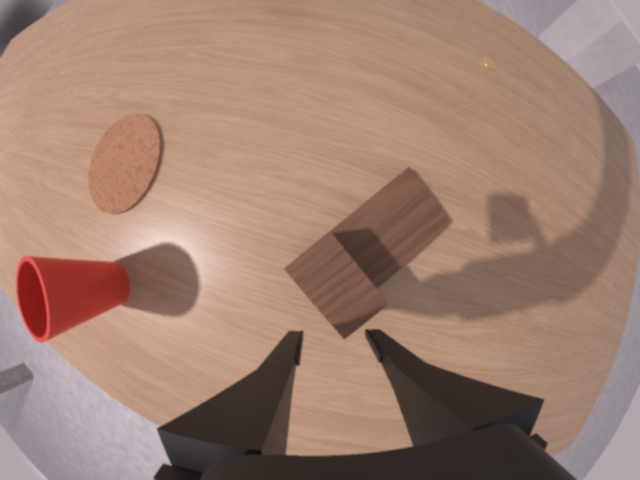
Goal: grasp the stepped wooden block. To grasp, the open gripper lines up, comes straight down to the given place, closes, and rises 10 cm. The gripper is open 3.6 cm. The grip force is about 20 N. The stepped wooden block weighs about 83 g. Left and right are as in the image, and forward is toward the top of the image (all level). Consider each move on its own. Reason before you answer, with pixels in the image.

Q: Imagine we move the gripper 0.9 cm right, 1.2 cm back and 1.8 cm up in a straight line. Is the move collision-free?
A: Path of the gripper's tip: (334, 333) to (353, 364)
Height above the table: 4.7 cm to 6.6 cm
Nothing is in the way.
Answer: Yes.

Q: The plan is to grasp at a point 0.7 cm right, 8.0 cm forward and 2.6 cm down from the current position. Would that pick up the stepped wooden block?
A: Open fingertips: (316, 202) and (369, 203)
Their height above the table: 2.1 cm
Way in: clear.
Between the pads: nothing. They close 1.0 cm short of it.
Answer: No

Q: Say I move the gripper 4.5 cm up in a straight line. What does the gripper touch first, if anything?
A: Path of the gripper's tip: (334, 333) to (341, 369)
Height above the table: 4.7 cm to 9.2 cm
Nothing is in the way.
Answer: Nothing
